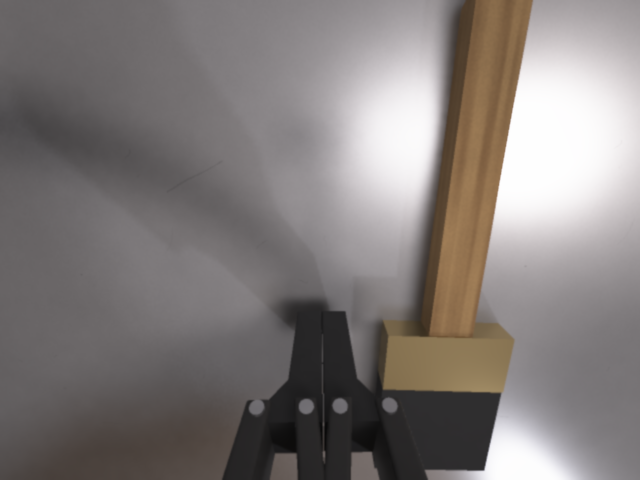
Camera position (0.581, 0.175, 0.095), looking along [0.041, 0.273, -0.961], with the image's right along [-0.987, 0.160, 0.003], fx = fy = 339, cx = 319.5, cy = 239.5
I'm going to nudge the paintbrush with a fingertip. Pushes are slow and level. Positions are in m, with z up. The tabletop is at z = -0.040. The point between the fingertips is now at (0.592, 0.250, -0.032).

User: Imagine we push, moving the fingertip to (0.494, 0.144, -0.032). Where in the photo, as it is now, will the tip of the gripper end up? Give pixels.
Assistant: (568, 0)

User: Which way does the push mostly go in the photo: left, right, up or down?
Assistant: up

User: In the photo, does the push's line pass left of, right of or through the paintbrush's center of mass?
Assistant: Left of it

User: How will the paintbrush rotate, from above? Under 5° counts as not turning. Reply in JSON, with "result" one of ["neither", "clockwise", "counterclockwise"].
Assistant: {"result": "clockwise"}

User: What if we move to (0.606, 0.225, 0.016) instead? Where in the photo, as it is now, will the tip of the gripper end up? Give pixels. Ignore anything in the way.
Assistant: (254, 350)

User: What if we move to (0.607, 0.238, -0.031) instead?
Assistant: (281, 310)

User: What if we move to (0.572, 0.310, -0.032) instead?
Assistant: (383, 435)

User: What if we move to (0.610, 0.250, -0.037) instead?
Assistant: (279, 329)
